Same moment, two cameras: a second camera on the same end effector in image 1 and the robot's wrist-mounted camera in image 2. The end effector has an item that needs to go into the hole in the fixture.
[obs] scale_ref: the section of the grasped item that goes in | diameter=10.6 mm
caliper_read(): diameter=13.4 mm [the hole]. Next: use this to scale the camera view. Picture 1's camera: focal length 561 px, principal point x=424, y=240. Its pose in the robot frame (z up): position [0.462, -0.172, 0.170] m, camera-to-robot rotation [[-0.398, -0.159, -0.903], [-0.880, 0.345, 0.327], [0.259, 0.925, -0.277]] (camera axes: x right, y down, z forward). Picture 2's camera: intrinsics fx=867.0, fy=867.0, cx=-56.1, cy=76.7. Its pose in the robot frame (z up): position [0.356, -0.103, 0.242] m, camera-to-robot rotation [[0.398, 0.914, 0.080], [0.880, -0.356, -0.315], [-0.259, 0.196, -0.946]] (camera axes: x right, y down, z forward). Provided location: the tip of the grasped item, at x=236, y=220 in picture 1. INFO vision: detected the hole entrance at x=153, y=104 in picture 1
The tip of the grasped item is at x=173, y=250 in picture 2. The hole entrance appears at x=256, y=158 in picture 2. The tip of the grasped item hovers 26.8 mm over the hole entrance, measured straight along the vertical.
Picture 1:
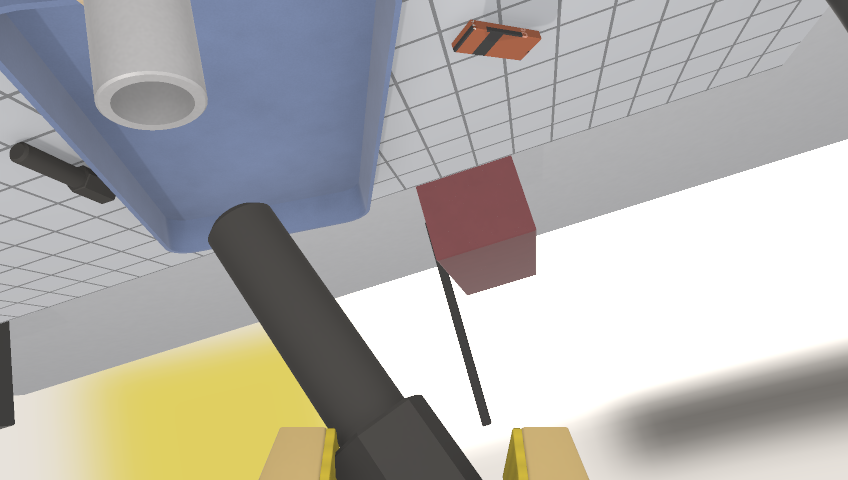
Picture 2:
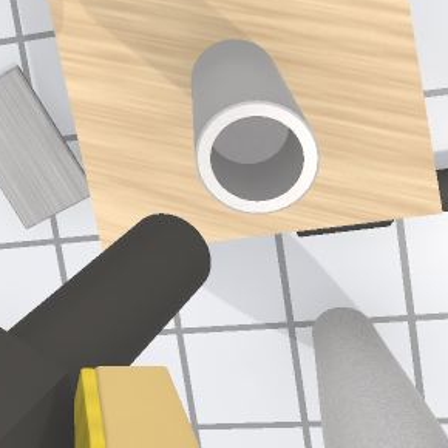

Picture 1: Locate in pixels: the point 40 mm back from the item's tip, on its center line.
x=386, y=442
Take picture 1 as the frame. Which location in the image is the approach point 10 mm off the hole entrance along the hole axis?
x=161, y=155
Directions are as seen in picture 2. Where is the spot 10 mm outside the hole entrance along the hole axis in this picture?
x=262, y=179
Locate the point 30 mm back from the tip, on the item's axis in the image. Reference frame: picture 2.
x=55, y=363
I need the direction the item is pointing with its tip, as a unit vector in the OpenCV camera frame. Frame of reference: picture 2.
[0.59, -0.22, 0.77]
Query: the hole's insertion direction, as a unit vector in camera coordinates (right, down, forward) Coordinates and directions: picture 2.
[0.26, -0.20, 0.95]
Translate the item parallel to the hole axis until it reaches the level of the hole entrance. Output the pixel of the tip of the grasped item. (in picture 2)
x=174, y=183
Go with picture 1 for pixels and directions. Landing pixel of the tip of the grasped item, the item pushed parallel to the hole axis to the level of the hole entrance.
x=210, y=73
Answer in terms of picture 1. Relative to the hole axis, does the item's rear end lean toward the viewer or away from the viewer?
toward
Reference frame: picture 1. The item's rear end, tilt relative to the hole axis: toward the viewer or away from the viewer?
toward
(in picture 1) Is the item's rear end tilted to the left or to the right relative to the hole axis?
right
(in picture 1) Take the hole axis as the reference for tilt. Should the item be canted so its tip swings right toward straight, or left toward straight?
Right
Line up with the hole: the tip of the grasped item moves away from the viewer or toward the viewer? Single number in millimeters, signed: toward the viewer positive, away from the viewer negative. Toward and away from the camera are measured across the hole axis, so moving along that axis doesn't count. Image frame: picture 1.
-8.2
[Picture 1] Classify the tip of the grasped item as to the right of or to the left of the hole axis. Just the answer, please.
right
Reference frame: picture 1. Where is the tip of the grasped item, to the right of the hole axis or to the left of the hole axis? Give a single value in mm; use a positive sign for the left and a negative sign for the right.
-9.6
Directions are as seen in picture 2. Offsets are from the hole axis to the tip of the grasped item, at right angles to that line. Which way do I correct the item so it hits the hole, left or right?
right
